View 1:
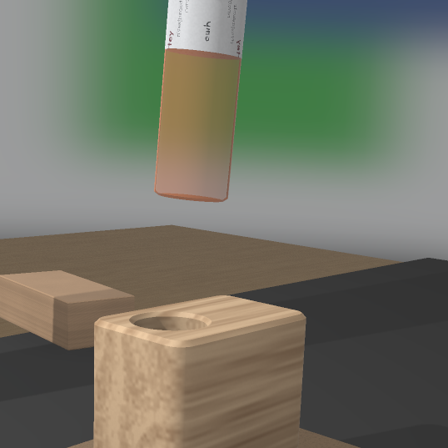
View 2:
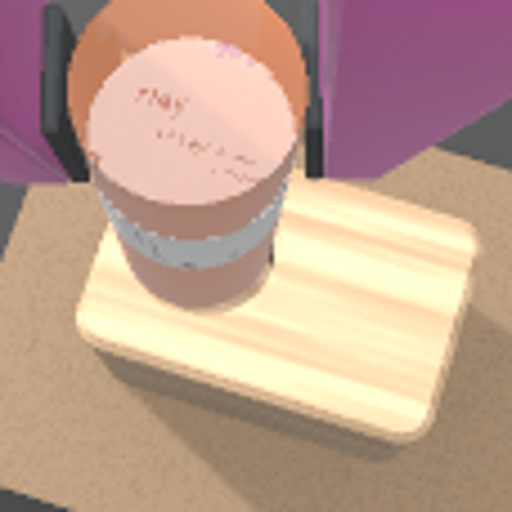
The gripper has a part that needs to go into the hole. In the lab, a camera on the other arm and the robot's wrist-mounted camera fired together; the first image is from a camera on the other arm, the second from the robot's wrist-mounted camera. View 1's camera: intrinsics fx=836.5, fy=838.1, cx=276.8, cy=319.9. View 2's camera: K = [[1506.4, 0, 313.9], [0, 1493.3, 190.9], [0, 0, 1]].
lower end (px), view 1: [190, 197]
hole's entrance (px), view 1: [170, 320]
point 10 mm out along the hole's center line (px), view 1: [171, 293]
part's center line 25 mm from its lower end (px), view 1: [197, 123]
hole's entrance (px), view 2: [208, 247]
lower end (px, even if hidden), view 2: [197, 233]
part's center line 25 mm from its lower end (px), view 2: [195, 206]
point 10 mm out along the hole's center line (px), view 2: [206, 237]
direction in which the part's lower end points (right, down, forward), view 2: [-0.07, 0.19, 0.98]
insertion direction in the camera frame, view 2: [-0.04, 0.24, 0.97]
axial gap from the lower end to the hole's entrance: 44.3 mm
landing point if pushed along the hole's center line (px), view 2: [206, 281]
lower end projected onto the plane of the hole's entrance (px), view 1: [187, 323]
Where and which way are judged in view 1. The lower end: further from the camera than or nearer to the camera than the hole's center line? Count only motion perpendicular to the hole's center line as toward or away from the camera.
nearer
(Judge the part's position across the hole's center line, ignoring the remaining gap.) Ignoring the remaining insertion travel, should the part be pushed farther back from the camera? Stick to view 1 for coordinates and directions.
Yes.
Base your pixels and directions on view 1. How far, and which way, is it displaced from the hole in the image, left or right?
5.9 mm right
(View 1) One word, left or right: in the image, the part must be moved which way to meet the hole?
left
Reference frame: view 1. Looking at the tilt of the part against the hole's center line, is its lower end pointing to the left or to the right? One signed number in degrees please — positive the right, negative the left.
-3
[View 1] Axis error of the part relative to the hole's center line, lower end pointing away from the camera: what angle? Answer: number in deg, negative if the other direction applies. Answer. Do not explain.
0
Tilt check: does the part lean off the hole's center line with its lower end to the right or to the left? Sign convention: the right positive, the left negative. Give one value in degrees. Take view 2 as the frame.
-2
